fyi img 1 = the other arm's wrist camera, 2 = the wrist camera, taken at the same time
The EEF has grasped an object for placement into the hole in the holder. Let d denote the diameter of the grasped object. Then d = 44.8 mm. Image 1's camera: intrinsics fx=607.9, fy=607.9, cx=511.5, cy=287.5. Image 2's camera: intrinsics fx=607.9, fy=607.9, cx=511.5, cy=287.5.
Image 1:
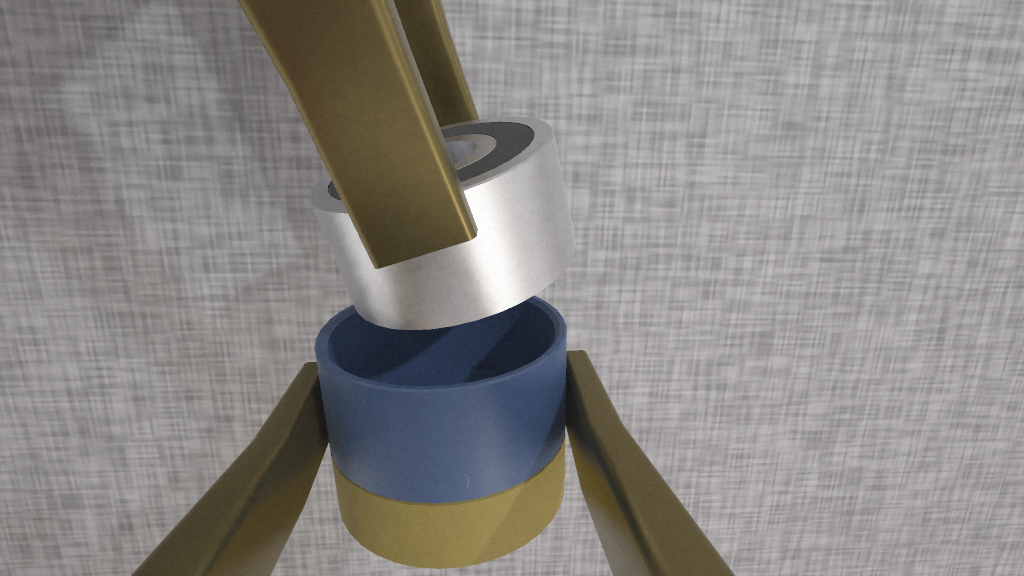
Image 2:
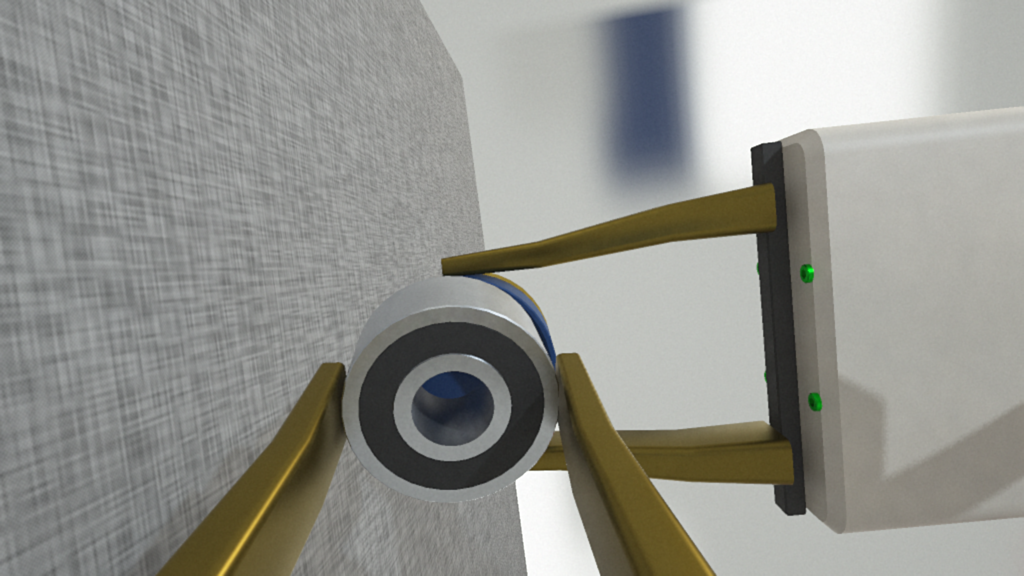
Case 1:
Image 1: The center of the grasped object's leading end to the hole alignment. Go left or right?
left

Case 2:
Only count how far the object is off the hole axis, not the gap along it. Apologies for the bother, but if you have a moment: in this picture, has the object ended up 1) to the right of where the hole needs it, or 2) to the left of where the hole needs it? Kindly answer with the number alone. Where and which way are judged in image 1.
1

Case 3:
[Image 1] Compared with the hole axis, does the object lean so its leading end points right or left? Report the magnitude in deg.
13 degrees right

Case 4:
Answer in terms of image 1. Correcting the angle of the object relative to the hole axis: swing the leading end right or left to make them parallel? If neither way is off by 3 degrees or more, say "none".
left

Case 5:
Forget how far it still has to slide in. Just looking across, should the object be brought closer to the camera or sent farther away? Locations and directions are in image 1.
closer

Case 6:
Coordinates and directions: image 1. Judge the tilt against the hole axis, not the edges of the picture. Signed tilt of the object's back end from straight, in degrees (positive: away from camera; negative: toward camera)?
-6°

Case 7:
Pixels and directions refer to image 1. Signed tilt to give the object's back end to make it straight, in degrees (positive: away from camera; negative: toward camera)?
+6°
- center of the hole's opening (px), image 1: (443, 326)
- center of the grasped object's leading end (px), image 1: (463, 264)
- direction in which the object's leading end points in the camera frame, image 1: [0.23, 0.85, 0.47]
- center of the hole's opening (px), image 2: (462, 373)
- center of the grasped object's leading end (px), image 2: (450, 366)
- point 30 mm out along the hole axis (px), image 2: (447, 404)
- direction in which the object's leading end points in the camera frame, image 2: [-0.12, -0.28, 0.95]
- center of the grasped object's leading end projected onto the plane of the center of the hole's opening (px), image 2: (456, 356)
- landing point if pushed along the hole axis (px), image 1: (466, 323)

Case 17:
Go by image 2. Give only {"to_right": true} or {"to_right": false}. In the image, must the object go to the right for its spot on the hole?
{"to_right": true}

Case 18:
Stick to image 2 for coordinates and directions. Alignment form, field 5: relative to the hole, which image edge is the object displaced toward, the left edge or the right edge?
Left edge

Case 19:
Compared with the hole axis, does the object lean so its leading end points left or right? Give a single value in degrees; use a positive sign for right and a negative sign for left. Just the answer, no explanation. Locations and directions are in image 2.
-8

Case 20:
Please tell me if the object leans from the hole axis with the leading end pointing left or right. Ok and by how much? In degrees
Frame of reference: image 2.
8 degrees left
